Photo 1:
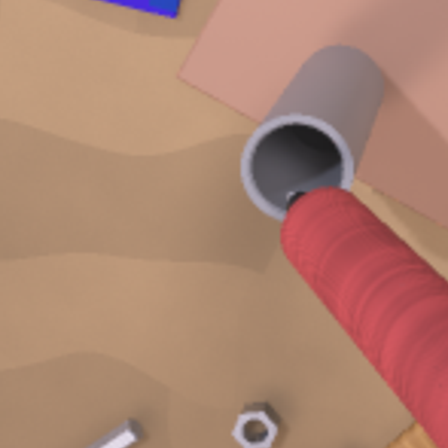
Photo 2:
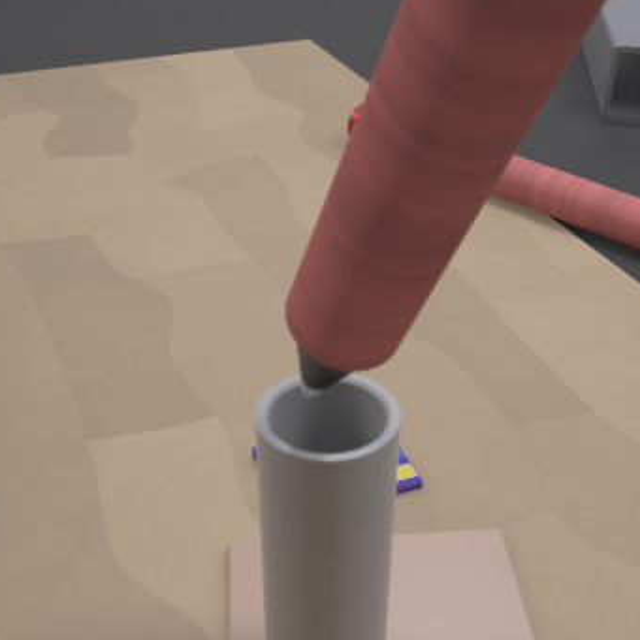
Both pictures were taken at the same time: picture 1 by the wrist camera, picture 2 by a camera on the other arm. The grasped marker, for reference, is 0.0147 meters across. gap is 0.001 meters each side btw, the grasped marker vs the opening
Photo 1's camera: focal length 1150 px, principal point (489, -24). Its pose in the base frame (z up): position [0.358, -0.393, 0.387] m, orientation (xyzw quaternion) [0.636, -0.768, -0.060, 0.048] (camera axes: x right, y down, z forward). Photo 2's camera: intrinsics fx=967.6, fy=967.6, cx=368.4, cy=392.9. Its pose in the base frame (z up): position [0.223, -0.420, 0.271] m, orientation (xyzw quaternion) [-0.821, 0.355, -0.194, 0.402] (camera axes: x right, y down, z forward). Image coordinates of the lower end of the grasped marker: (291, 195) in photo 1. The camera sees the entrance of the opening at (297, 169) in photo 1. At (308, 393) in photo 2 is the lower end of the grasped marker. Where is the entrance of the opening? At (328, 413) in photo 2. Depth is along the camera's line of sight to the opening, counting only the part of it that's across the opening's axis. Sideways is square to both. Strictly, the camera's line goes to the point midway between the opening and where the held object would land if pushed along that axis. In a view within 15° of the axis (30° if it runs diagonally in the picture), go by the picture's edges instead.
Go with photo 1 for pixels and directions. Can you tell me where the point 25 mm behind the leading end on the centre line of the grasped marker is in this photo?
(338, 244)
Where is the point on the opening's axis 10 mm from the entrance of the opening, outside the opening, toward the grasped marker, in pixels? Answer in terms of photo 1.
(287, 187)
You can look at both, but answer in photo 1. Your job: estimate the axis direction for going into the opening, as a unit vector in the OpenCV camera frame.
[0.00, -0.15, 0.99]
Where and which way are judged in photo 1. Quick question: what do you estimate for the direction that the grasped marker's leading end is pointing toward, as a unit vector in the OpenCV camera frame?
[-0.44, -0.14, 0.88]
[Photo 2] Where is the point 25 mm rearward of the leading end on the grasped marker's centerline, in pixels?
(360, 286)
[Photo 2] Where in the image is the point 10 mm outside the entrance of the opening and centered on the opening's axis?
(328, 354)
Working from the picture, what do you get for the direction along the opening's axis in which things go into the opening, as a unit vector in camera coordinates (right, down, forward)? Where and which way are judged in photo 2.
[-0.03, 0.80, 0.60]
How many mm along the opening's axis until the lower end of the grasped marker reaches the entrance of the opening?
5 mm
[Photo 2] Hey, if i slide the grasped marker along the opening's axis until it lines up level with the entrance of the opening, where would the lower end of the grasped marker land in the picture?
(308, 420)
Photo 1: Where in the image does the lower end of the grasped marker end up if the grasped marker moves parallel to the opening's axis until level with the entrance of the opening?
(296, 186)
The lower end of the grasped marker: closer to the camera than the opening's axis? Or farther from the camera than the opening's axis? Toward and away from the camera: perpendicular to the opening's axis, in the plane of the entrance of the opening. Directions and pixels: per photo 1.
farther
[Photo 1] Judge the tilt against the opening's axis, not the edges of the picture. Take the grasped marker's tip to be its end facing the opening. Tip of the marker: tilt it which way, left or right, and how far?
24° to the right
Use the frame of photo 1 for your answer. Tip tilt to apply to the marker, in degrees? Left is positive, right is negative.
-24°
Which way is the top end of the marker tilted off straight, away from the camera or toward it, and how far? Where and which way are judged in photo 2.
Toward the camera, 23 degrees
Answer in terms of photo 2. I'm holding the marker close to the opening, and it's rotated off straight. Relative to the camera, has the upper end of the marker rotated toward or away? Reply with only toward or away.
toward
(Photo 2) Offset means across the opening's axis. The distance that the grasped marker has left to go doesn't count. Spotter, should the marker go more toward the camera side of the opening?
No
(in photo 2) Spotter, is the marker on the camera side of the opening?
Yes
